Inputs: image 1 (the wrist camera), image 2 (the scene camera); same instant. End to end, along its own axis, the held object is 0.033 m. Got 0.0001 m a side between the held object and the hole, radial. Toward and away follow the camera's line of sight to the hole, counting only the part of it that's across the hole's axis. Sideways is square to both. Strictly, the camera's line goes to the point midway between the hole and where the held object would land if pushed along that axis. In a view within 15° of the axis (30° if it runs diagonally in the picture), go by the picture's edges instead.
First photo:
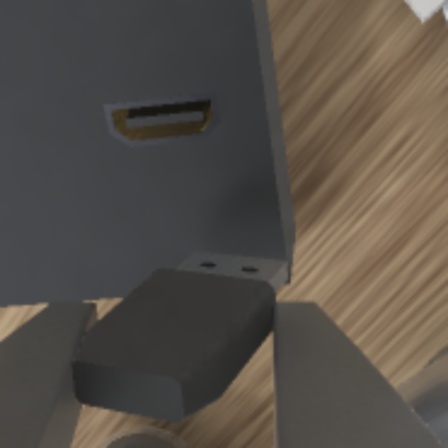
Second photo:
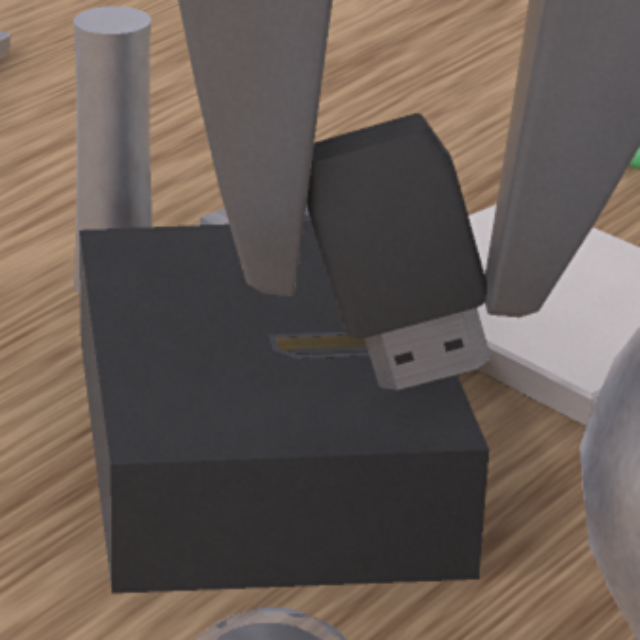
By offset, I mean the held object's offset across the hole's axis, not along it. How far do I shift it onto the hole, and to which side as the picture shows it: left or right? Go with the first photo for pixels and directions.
17.7 mm to the left

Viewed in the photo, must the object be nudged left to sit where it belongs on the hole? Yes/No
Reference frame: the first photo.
Yes

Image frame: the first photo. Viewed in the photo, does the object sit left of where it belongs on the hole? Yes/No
No

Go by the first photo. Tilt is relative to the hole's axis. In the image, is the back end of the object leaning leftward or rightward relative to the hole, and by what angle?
Leftward, 16°

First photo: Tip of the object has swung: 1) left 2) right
2

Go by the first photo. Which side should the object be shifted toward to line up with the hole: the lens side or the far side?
the lens side

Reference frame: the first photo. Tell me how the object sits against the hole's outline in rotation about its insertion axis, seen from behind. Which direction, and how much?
Clockwise, 4 degrees

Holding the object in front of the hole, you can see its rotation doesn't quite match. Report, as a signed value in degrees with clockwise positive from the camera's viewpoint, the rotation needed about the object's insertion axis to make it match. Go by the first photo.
-4 degrees
